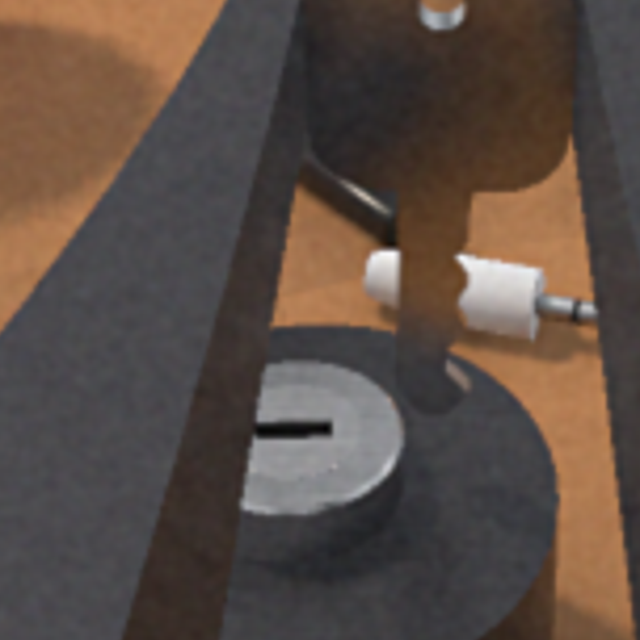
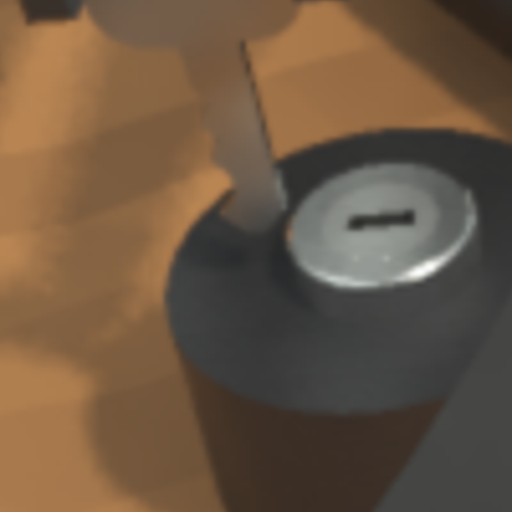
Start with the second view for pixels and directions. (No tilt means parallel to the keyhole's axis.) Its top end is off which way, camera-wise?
Away from the camera.
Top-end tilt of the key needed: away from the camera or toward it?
The top end needs tilting 1.9° toward the camera.
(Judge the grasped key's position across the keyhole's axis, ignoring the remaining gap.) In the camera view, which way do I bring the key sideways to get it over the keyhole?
To the right
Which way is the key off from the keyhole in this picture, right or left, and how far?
Left, 13 mm
